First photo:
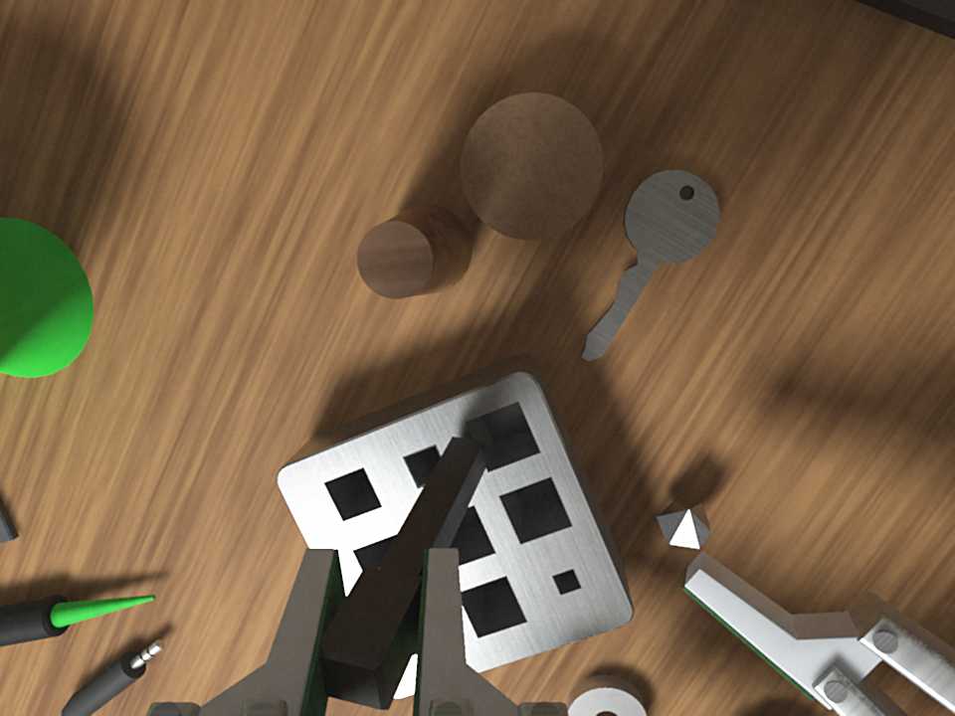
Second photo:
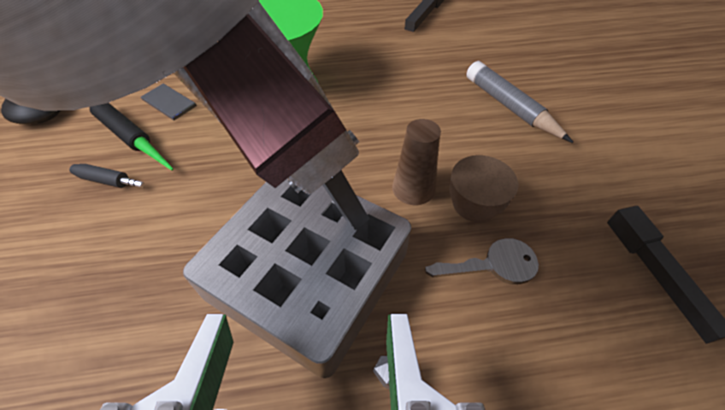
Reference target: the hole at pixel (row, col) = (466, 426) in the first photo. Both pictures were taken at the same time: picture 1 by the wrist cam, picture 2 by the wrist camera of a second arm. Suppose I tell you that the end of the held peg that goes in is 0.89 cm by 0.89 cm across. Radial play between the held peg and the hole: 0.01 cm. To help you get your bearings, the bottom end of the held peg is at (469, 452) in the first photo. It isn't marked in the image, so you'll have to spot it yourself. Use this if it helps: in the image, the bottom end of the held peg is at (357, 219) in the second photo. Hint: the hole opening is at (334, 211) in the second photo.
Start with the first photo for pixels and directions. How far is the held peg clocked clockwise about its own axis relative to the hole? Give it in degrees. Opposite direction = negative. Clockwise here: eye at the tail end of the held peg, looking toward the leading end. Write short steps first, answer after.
Across its leading end, its midline runs from (453, 450) to (485, 454)
Matched to the hole, that would run from (454, 456) to (483, 448)
So it's rolled about 24° clockwise
Final answer: 24
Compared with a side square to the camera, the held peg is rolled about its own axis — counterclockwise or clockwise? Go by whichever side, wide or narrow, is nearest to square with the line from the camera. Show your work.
Across its leading end, its midline runs from (453, 450) to (485, 454)
Square to the camera, that would run from (454, 444) to (484, 460)
So it's rolled about 25° counterclockwise
Final answer: counterclockwise
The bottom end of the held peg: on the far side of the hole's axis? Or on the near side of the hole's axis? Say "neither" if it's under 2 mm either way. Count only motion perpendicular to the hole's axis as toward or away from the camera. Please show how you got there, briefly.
The first photo: leading end at (469, 452), hole at (426, 466)
The second photo: leading end at (357, 219), hole at (334, 211)
Let g be the gap along the axis, d the offset away from the first photo's camera, and s the offset to the right in the first photo
s ≈ 9.4 mm
In the first photo it looks -7.9 mm out along the axis: 0.39 g + 0.92 d - 0.06 s = -7.9
In the second photo it looks -4.6 mm out along the axis: 0.58 g - 0.13 d - 0.81 s = -4.6
Solving: g = 3.1 mm, d = -9.3 mm
Final answer: near side
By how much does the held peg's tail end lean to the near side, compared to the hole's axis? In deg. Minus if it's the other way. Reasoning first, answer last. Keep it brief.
If it were straight, the held peg would be seen about 21° from end-on
It's seen about 39° from end-on
Its tail end leans 39 - 21 = 18° to the far side, so its leading end points to the near side
Final answer: -18
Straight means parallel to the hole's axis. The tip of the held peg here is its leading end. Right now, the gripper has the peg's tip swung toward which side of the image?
Right
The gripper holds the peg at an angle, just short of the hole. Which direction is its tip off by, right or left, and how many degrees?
Right, 6 degrees
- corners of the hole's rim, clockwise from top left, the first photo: (404, 457), (434, 446), (448, 475), (418, 487)
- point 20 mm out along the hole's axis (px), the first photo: (413, 496)
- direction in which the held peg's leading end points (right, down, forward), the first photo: [0.28, -0.45, 0.85]
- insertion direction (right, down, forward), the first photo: [0.09, -0.21, 0.97]
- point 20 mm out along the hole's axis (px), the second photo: (332, 186)
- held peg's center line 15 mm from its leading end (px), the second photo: (346, 201)
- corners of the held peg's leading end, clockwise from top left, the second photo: (345, 219), (359, 208), (369, 218), (355, 230)
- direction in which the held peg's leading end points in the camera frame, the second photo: [0.32, 0.56, 0.76]
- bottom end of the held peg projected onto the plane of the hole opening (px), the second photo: (357, 222)
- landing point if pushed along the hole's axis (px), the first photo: (470, 448)
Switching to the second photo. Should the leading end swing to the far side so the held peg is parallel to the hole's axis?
yes
